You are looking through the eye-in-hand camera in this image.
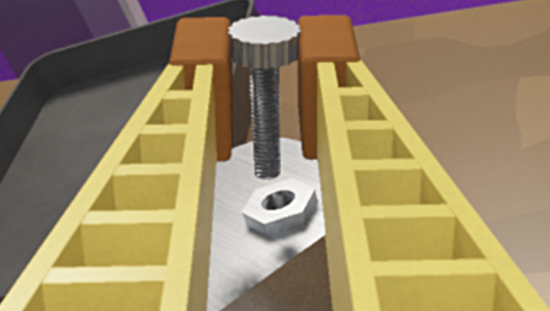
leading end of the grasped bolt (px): (267, 173)
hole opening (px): (278, 200)
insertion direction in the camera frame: [0.27, 0.87, 0.40]
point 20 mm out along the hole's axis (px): (247, 106)
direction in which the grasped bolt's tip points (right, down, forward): [0.01, 0.91, 0.42]
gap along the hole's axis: 7.5 mm
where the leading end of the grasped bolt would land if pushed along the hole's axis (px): (278, 208)
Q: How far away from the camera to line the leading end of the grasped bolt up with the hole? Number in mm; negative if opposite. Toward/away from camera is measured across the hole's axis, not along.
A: 2.7
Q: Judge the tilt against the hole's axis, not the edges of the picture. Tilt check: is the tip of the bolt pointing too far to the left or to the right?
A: left
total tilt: 15°
